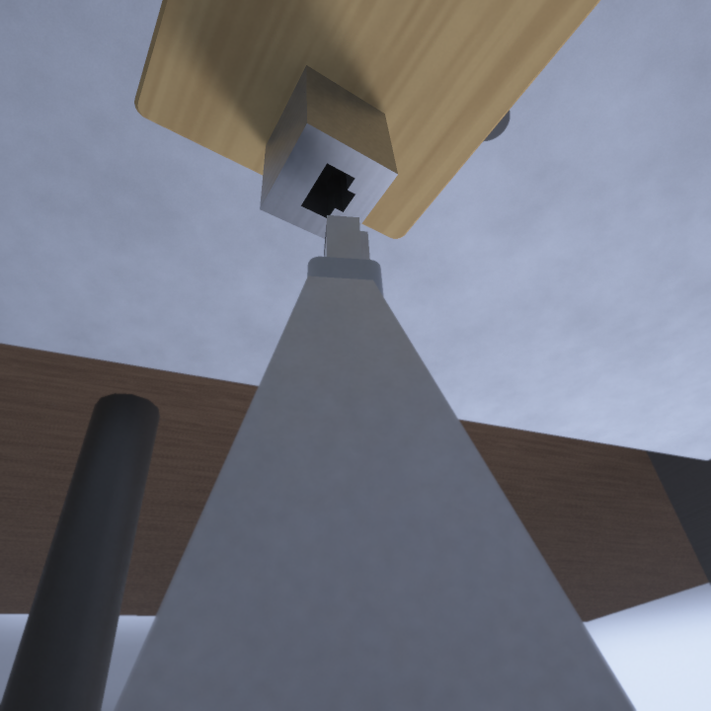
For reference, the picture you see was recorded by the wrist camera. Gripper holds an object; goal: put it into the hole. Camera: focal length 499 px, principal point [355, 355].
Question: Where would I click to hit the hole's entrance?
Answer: [327, 192]
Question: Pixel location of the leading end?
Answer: [340, 238]
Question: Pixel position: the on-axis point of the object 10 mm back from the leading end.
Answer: [341, 269]
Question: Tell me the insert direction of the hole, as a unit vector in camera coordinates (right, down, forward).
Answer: [-0.07, -0.78, 0.63]
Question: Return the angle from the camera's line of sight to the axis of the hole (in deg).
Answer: 33 deg
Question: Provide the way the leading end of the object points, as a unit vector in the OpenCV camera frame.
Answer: [-0.03, -0.77, 0.63]
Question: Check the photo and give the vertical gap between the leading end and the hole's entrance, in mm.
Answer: 11.9 mm
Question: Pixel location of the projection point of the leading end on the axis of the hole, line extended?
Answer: [329, 225]
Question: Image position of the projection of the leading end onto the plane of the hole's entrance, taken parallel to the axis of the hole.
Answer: [338, 205]
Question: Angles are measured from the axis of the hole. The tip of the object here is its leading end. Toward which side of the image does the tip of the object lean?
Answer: Right
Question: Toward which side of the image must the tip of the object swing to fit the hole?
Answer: Left
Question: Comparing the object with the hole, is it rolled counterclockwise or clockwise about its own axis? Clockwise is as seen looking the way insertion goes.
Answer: Counterclockwise
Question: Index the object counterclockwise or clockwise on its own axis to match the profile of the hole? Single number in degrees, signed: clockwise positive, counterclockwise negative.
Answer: 26
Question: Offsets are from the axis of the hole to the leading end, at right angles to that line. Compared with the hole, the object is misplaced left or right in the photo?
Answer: Right
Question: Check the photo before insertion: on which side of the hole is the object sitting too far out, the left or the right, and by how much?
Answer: The right, 2.2 mm
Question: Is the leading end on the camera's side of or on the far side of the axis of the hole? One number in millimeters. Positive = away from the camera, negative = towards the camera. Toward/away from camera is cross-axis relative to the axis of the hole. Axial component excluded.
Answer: 3.6
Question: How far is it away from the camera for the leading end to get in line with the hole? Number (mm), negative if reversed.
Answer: -3.6
